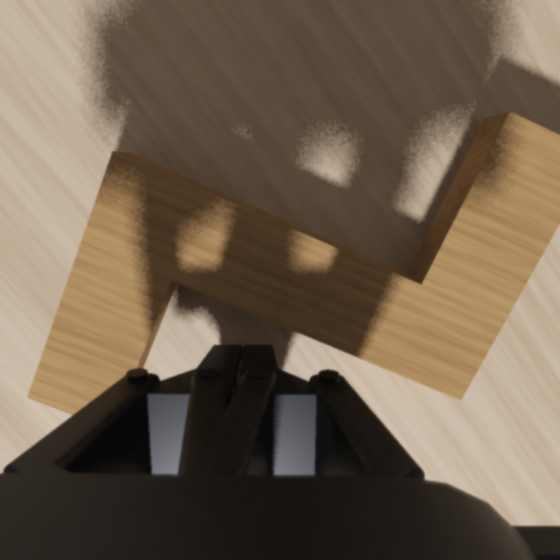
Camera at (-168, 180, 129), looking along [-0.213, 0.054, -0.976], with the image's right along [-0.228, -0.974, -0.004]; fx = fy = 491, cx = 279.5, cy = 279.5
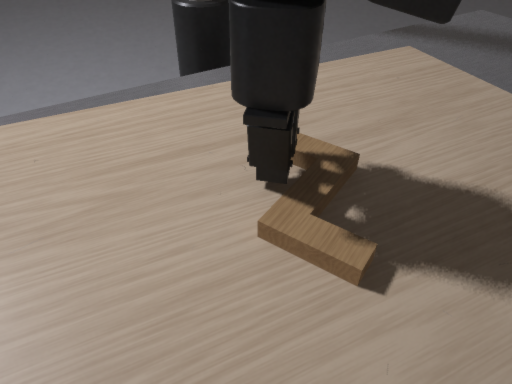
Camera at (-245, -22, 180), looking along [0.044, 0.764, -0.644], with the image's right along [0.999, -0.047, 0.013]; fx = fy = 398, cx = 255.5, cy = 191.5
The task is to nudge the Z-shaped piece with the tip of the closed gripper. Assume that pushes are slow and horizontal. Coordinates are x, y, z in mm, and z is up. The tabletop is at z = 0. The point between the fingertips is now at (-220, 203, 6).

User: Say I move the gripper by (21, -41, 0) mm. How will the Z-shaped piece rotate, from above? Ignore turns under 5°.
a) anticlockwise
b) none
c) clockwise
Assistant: a
